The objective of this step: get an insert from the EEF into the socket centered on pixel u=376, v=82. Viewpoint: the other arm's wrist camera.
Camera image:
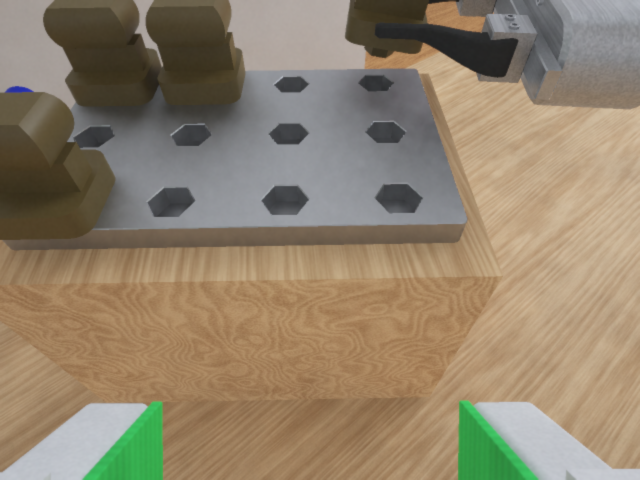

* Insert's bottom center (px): [378, 51]
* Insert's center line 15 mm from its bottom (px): [385, 21]
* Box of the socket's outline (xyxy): [359, 74, 392, 90]
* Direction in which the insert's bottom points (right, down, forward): [-0.13, 0.64, 0.76]
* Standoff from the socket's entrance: 8.7 mm
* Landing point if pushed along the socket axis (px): [376, 67]
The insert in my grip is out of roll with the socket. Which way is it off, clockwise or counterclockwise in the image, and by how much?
Clockwise, by 7°.
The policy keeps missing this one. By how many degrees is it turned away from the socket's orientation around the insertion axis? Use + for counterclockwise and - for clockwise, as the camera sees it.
-7°
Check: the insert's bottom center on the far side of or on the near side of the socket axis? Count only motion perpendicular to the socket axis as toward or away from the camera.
Far side
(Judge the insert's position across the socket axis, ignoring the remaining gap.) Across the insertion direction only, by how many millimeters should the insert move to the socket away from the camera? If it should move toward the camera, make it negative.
-15.0 mm
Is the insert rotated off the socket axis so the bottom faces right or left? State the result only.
Left
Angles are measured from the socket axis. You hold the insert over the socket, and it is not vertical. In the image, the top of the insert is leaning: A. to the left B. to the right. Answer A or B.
B
